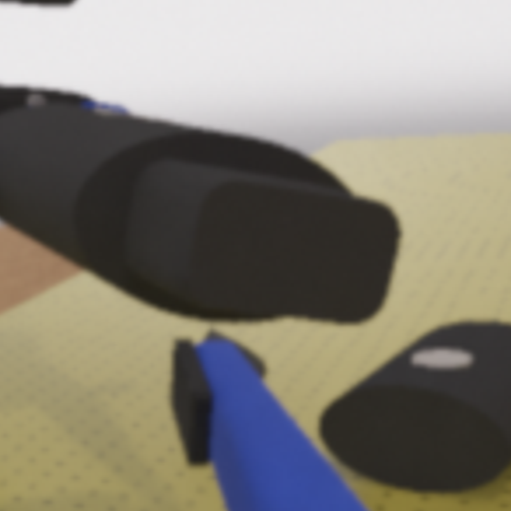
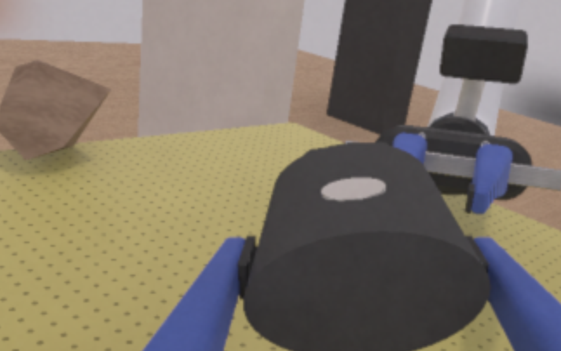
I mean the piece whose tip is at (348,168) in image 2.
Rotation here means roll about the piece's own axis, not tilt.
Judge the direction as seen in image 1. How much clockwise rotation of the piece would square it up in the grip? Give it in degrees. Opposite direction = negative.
-6
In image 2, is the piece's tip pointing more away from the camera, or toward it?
away
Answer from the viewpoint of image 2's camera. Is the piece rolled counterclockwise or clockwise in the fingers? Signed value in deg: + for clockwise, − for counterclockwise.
-6
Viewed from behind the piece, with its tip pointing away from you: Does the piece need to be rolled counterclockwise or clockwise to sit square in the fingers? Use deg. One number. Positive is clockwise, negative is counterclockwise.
+6
